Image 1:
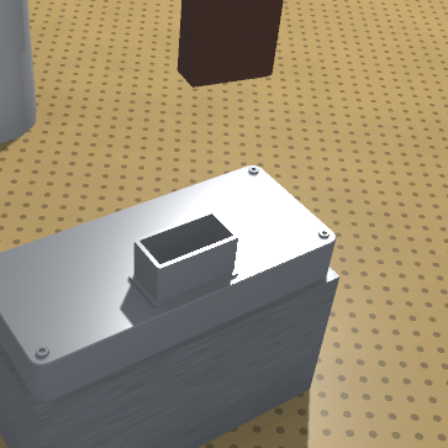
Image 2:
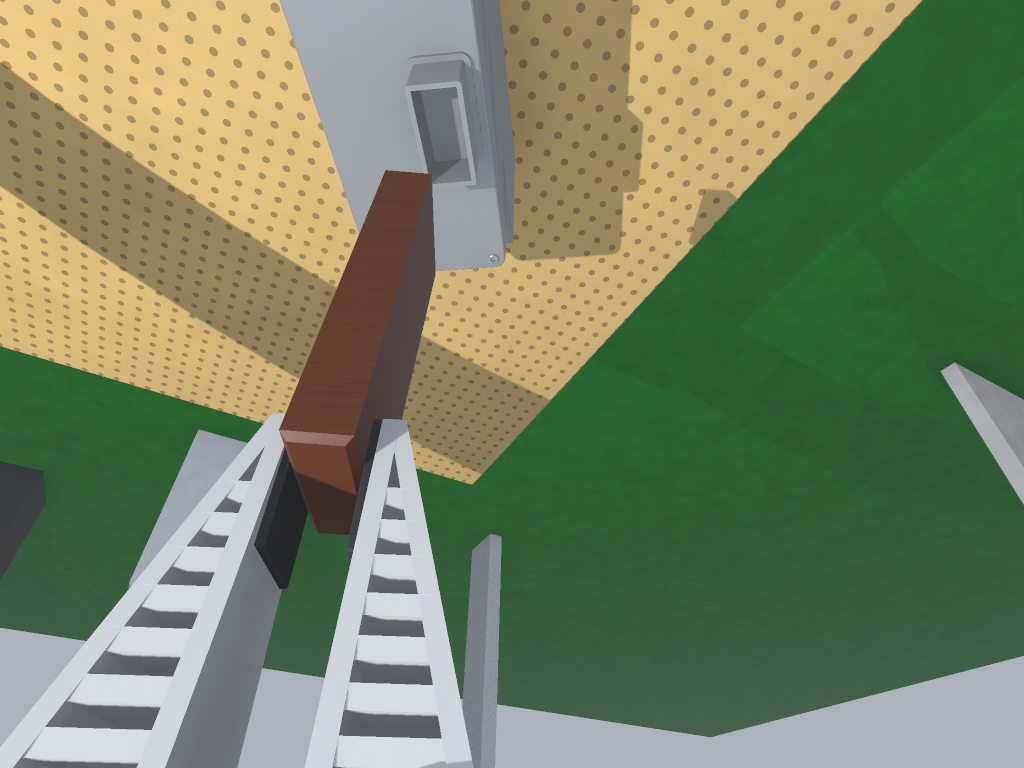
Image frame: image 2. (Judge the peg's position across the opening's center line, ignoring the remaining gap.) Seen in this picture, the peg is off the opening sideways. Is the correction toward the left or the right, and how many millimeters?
Toward the right, 3.6 mm
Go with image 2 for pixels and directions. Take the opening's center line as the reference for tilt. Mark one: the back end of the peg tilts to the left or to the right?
left
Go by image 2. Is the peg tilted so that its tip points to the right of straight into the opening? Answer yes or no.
yes
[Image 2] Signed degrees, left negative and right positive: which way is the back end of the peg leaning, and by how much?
-3°
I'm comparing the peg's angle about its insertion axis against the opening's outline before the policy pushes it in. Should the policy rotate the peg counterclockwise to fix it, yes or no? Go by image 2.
Yes.
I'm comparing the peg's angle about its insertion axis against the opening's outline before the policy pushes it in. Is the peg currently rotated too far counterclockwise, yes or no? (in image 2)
No.
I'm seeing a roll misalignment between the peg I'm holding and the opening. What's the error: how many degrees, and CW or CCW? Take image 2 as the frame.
9° CW
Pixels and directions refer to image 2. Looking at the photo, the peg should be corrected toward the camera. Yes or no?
No
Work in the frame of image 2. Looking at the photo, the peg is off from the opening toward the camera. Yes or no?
Yes
